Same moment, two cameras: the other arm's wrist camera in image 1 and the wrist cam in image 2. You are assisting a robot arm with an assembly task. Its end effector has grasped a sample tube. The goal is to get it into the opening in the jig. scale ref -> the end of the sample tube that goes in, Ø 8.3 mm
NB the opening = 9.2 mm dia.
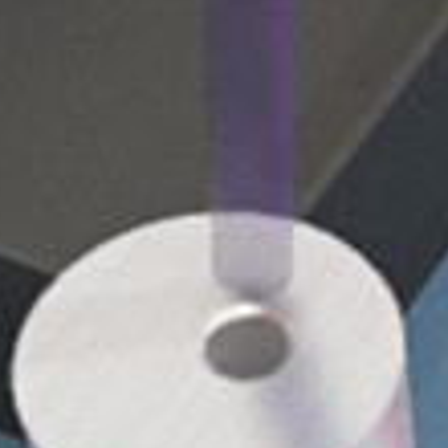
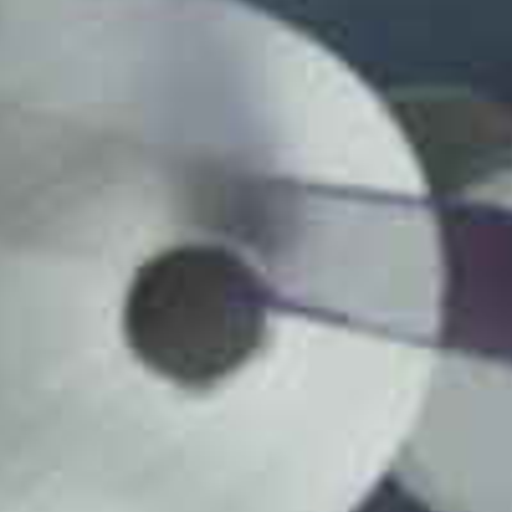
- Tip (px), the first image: (253,276)
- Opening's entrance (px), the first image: (246,342)
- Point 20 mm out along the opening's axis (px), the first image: (223,204)
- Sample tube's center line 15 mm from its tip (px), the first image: (250,154)
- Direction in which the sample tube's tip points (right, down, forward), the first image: [-0.03, 0.76, 0.65]
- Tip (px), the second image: (267,242)
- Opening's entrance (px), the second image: (198,316)
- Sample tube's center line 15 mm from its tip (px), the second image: (375,262)
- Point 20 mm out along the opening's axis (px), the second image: (283,399)
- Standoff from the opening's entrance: 3.1 mm
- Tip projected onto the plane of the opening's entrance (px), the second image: (255,232)
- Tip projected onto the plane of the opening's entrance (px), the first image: (256,297)
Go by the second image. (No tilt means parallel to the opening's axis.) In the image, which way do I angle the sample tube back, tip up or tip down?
Tip up
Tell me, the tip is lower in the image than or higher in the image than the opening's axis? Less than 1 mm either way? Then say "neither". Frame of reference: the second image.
Higher
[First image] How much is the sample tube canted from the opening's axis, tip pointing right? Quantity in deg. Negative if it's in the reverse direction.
-6
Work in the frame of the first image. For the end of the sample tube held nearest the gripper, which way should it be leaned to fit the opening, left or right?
left
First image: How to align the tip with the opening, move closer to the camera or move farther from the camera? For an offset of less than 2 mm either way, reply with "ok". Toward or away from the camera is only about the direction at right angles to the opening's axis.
Closer
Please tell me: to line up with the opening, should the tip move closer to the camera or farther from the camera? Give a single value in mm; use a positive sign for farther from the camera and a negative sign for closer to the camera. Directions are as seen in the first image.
-6.0
